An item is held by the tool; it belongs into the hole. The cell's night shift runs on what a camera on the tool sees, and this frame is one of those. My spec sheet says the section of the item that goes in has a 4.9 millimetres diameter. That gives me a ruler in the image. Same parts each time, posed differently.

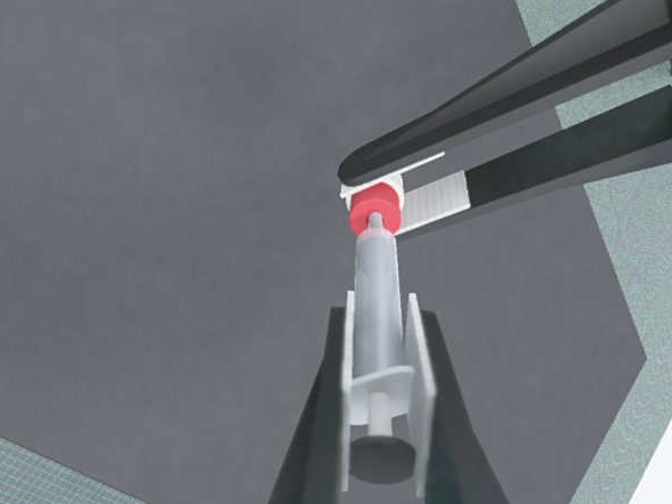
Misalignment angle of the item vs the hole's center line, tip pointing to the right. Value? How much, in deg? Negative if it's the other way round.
-1
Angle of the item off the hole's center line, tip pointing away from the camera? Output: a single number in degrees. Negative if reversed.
0
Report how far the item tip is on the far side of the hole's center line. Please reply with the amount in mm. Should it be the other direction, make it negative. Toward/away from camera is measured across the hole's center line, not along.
-5
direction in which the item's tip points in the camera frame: [0.09, -0.59, 0.80]
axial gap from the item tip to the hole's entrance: 5 mm

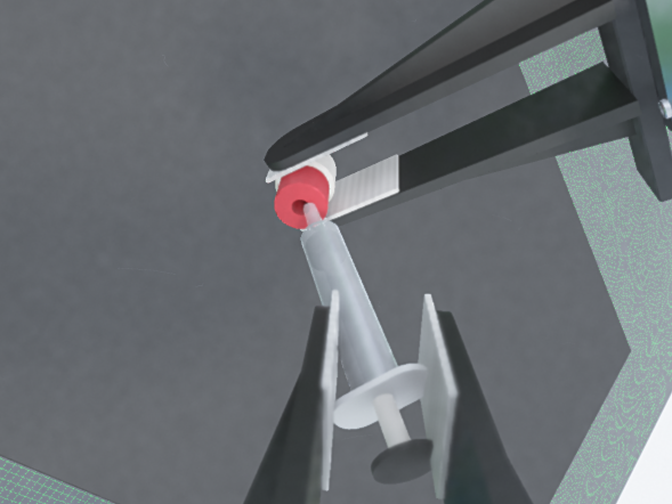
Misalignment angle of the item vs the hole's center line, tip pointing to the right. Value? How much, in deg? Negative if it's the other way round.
-18
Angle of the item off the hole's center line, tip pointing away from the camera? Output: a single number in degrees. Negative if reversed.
-1
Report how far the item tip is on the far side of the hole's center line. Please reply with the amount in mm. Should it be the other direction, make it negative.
-2
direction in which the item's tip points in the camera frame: [-0.22, -0.64, 0.74]
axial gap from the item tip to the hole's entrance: 2 mm

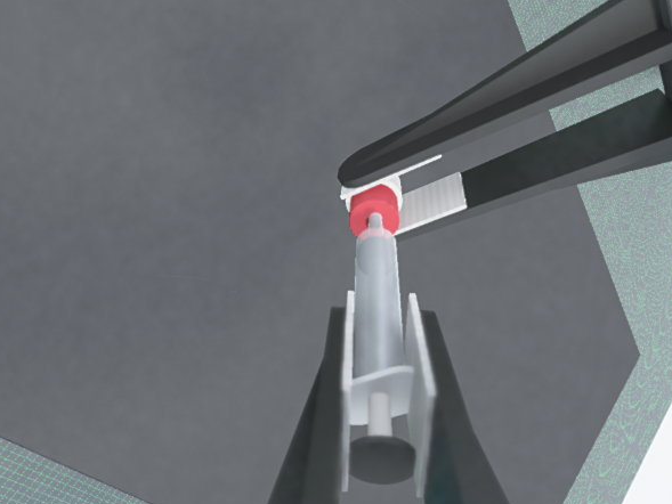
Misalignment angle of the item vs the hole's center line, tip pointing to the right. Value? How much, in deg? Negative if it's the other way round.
0
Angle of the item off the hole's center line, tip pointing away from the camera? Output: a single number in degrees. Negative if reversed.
0
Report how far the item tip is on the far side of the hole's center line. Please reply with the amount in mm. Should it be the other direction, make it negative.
-8
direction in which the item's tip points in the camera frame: [0.09, -0.59, 0.80]
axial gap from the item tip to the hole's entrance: 9 mm

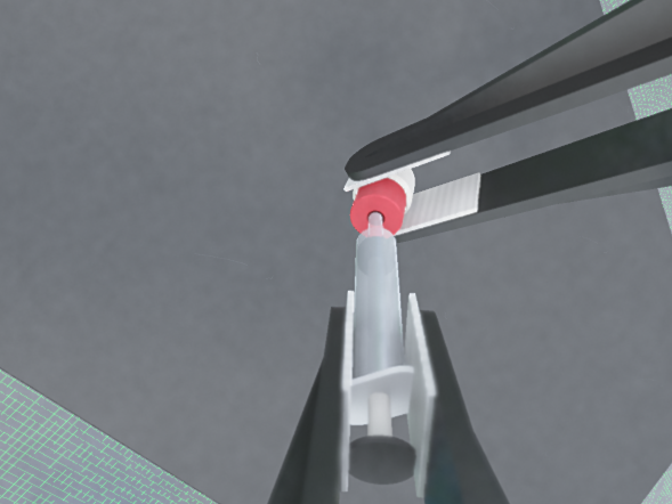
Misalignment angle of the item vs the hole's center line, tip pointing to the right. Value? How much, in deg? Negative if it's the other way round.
-9
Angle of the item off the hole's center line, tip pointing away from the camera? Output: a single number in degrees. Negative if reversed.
2
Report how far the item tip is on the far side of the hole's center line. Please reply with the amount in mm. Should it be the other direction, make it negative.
-1
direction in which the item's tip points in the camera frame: [0.09, -0.59, 0.80]
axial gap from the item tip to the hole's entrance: 2 mm

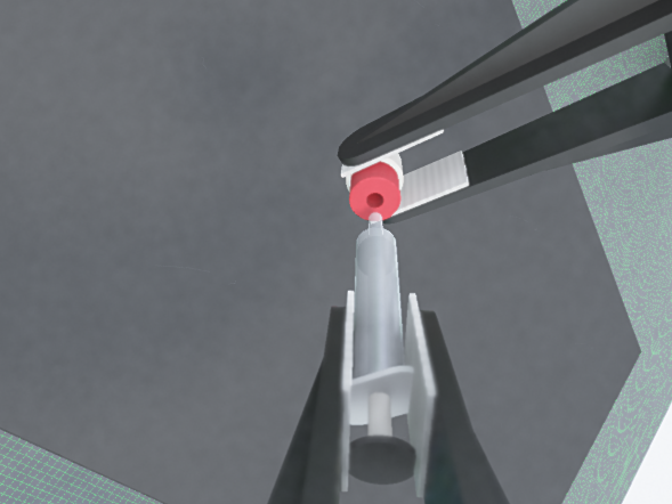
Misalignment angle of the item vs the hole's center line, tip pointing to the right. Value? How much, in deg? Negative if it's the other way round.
0
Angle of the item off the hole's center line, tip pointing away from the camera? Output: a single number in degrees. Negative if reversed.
0
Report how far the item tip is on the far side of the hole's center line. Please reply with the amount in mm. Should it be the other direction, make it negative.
0
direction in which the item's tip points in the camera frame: [0.09, -0.59, 0.80]
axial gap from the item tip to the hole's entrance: 11 mm

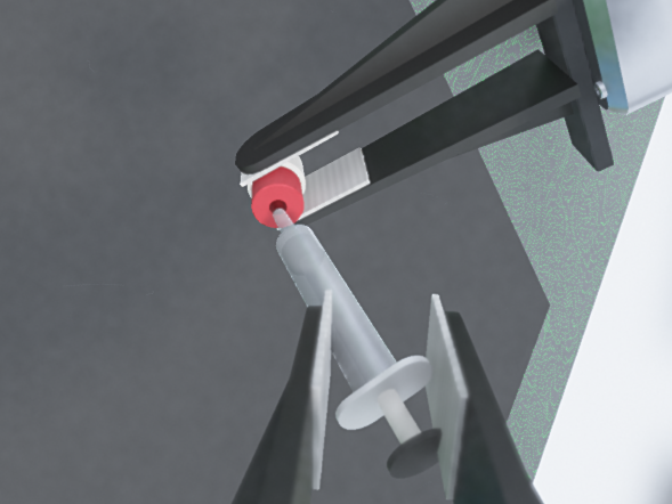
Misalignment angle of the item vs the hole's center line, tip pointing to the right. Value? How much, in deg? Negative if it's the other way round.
-17
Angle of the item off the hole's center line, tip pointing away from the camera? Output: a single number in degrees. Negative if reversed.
-3
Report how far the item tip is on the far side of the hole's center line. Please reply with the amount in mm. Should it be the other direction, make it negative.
-3
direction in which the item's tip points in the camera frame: [-0.37, -0.60, 0.71]
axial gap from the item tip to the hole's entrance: 8 mm

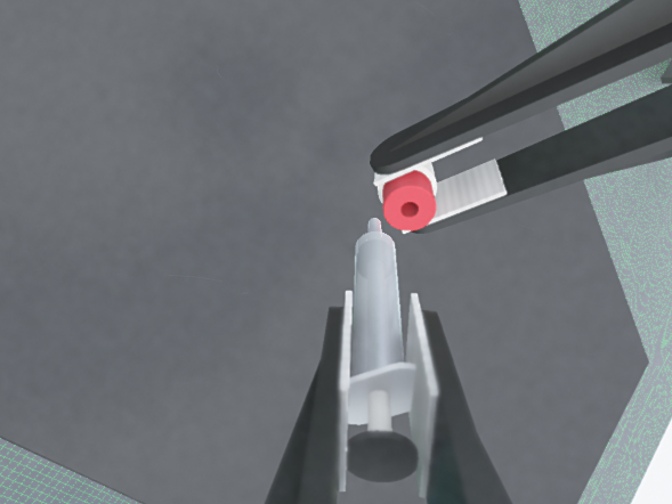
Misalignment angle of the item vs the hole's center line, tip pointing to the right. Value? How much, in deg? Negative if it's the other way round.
0
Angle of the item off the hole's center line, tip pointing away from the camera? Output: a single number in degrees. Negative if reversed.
1
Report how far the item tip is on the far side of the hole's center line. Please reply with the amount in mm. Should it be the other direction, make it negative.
0
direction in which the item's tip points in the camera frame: [0.09, -0.56, 0.82]
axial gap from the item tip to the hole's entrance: 6 mm

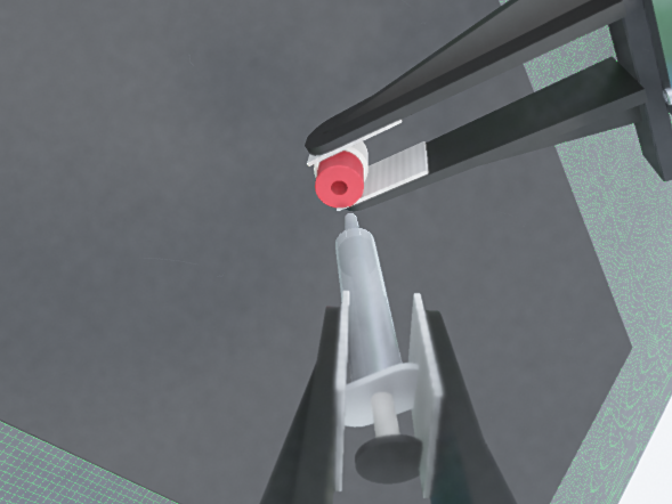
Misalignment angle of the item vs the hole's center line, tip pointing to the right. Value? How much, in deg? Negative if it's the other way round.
-7
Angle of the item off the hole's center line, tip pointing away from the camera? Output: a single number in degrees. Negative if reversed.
1
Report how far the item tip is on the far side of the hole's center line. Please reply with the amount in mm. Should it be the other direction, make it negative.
-1
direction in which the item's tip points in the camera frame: [-0.03, -0.59, 0.81]
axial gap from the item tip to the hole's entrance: 20 mm
